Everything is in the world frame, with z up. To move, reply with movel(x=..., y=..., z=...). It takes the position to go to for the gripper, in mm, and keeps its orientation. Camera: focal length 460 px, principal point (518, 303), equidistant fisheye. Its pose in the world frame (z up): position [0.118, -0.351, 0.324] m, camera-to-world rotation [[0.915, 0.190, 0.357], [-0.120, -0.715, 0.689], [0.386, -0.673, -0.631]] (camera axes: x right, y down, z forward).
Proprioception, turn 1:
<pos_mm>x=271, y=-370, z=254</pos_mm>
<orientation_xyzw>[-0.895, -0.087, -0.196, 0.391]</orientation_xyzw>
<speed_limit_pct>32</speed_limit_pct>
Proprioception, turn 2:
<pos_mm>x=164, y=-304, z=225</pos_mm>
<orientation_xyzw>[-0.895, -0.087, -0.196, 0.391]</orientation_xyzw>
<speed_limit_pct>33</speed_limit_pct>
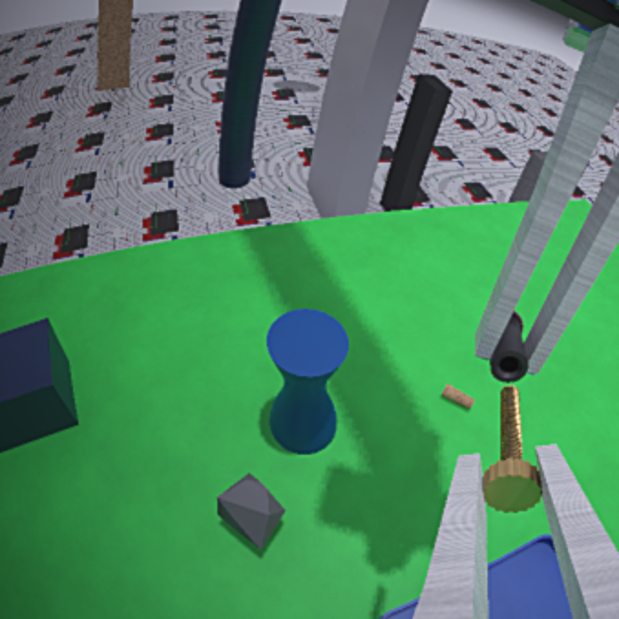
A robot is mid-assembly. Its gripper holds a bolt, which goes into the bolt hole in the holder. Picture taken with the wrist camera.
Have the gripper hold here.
movel(x=164, y=-304, z=225)
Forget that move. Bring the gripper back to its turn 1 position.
movel(x=271, y=-370, z=254)
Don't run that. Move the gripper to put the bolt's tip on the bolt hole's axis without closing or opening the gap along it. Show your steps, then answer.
Now at x=164, y=-304, z=225
Move by x=-1, y=1, z=3
x: 164 - 1 = 163
y: -304 + 1 = -303
z: 225 + 3 = 228
Answer: movel(x=163, y=-303, z=228)
